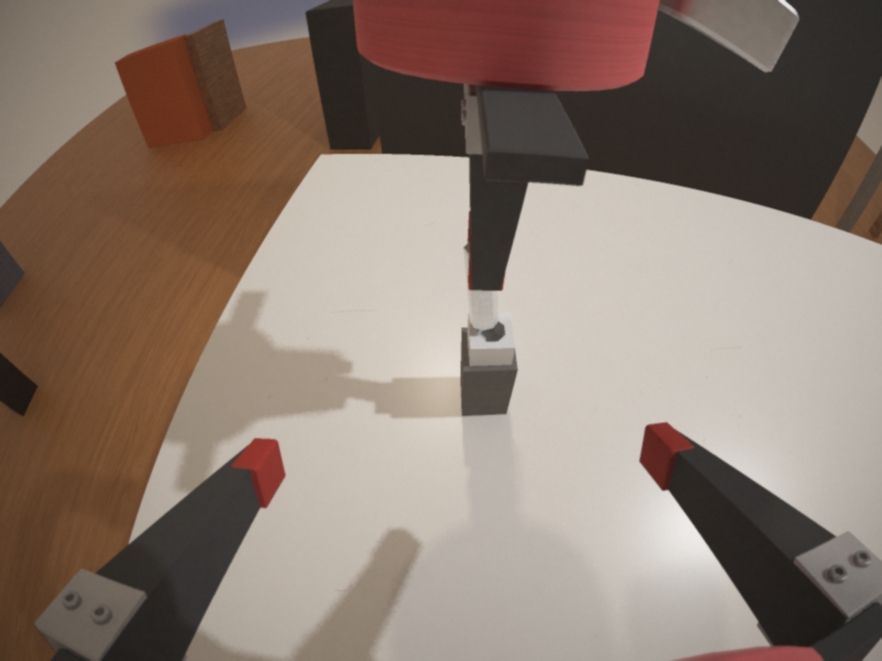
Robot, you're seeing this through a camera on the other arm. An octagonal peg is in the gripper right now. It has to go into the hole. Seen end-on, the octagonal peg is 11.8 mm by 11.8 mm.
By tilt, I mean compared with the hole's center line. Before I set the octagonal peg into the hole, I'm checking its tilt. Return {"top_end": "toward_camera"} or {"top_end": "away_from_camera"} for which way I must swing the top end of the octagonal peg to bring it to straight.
{"top_end": "toward_camera"}

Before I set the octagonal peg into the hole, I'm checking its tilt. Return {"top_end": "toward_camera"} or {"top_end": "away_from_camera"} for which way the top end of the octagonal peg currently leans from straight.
{"top_end": "away_from_camera"}

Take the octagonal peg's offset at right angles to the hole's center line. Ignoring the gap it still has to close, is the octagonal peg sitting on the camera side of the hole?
No

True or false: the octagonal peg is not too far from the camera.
False

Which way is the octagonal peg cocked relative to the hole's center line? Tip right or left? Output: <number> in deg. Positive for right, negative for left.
7

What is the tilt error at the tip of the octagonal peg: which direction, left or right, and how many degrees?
Right, 7°

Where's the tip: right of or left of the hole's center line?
Left

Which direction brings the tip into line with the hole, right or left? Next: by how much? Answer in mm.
Right, 3.5 mm
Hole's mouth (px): (491, 330)
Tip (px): (484, 321)
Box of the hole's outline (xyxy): [476, 319, 505, 341]
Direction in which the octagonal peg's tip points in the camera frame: [0.11, 0.73, 0.67]
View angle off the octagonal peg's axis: 48°
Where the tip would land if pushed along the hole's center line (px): (483, 325)
